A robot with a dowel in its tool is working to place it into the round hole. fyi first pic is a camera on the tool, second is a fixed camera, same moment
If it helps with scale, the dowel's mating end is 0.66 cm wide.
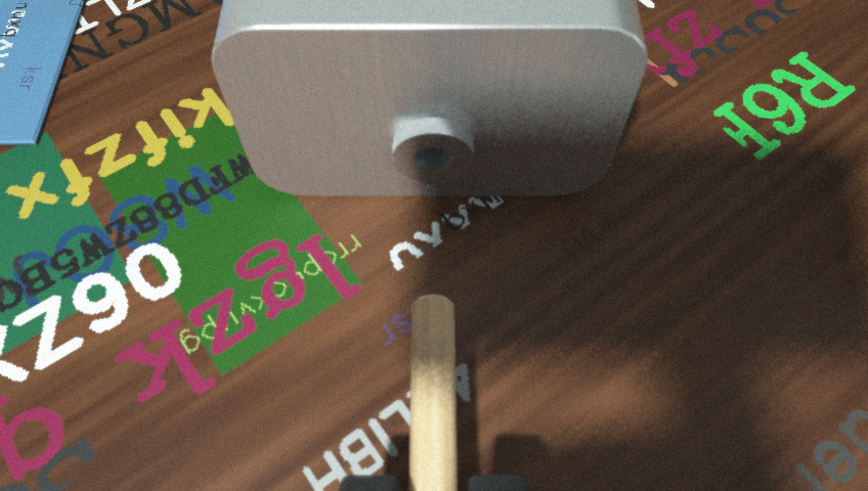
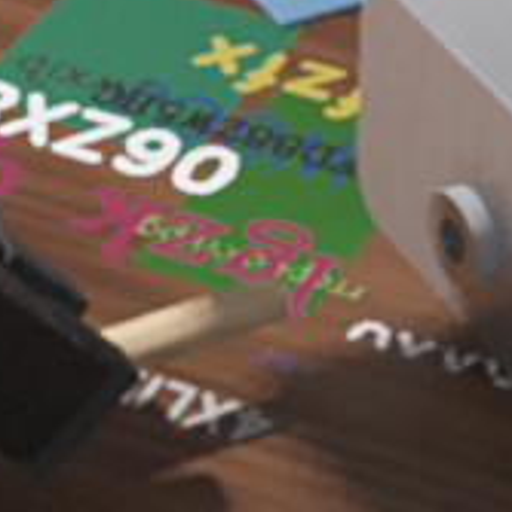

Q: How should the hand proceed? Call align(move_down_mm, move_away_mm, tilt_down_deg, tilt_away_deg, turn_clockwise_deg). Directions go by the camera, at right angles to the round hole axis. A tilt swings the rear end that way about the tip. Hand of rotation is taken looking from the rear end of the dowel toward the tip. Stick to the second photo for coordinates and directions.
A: align(0.0, -0.1, -2, -1, 0)
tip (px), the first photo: [432, 300]
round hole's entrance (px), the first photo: [433, 159]
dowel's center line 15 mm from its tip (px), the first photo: [433, 394]
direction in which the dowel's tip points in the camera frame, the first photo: [0.00, -0.89, 0.46]
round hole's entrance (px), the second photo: [452, 241]
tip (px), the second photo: [283, 294]
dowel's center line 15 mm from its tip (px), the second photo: [187, 327]
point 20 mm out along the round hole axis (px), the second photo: [330, 279]
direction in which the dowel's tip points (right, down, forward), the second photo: [0.89, -0.22, 0.41]
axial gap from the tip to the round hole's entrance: 27.4 mm
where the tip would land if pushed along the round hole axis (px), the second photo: [451, 241]
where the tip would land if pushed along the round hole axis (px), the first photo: [432, 159]
